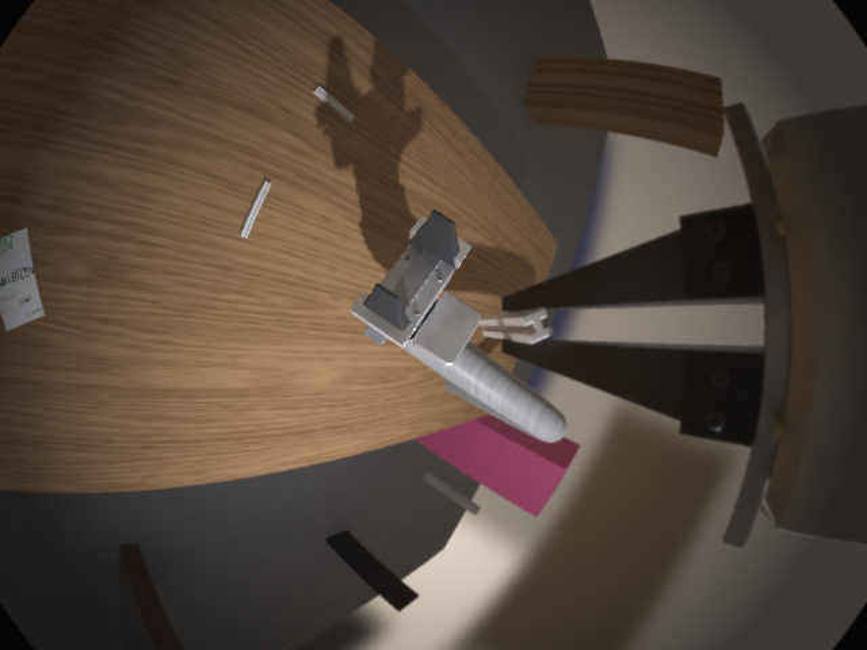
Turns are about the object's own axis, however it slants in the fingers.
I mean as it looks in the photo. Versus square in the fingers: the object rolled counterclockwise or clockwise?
Counterclockwise

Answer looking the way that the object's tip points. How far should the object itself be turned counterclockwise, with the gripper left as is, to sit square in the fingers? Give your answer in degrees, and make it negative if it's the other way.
-21
